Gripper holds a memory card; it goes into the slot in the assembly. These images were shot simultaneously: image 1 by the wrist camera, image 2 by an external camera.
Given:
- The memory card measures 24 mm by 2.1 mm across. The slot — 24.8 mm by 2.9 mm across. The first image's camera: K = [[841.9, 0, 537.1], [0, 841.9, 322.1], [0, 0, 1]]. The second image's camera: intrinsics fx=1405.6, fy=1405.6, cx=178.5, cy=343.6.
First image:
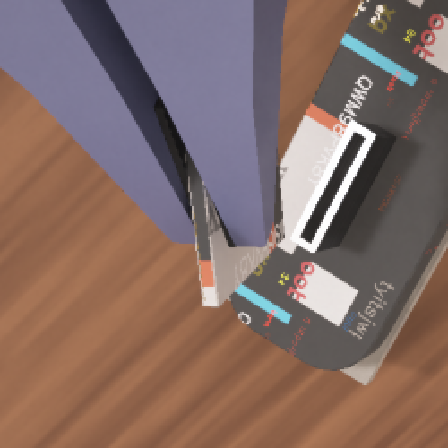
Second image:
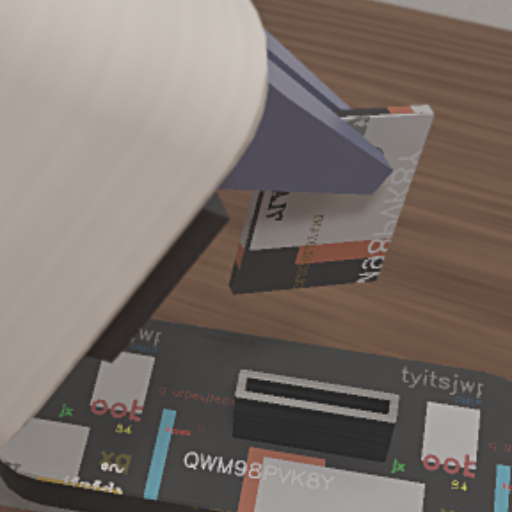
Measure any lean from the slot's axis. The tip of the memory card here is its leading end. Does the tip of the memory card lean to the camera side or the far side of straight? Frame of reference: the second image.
It leans to the camera side, by 13°.
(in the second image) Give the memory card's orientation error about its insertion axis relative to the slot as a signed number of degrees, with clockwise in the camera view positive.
-27°
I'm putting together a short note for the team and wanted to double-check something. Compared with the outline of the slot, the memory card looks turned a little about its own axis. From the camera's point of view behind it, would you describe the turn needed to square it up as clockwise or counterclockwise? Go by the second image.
Clockwise
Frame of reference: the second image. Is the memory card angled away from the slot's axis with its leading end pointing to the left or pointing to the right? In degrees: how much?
7 deg left
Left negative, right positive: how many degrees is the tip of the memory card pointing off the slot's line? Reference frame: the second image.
-7°
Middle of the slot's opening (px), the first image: (332, 188)
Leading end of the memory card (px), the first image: (273, 167)
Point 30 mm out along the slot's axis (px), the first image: (263, 192)
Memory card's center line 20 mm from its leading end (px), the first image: (232, 198)
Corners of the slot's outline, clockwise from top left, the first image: (354, 130), (366, 137), (310, 244), (299, 236)
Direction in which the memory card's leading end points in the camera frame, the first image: [0.00, -0.39, 0.92]
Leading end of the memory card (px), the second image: (303, 284)
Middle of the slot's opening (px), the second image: (317, 395)
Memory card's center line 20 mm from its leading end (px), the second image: (334, 181)
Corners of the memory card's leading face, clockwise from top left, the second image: (228, 286), (370, 272), (376, 281), (232, 295)
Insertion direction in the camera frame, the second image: [0.00, 0.56, 0.83]
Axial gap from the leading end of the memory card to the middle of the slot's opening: 31 mm
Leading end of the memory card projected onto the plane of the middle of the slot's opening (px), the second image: (289, 391)
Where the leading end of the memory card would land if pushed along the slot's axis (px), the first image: (342, 167)
